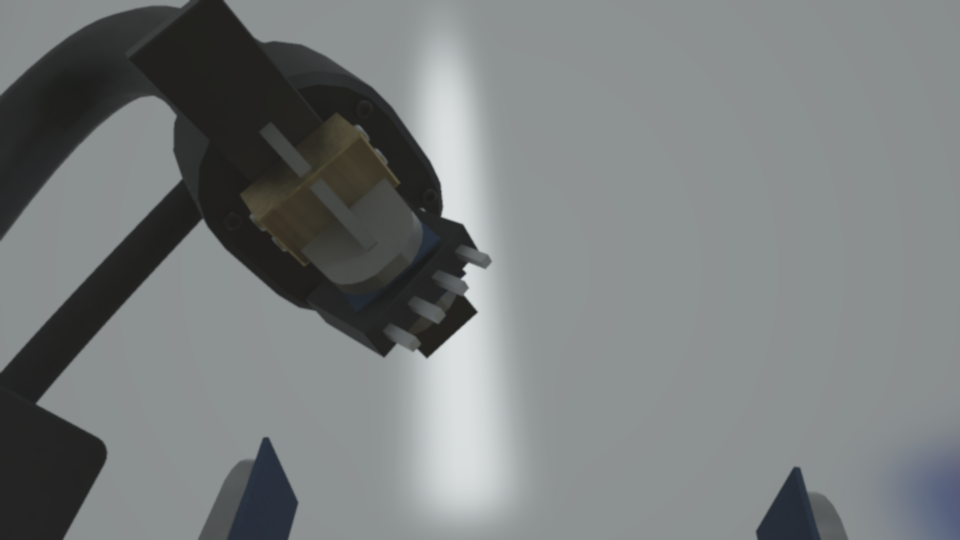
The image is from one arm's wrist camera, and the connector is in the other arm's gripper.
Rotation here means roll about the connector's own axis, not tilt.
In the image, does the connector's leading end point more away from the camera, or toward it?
toward
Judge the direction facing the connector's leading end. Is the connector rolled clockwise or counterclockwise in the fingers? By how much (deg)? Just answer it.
5.1° clockwise
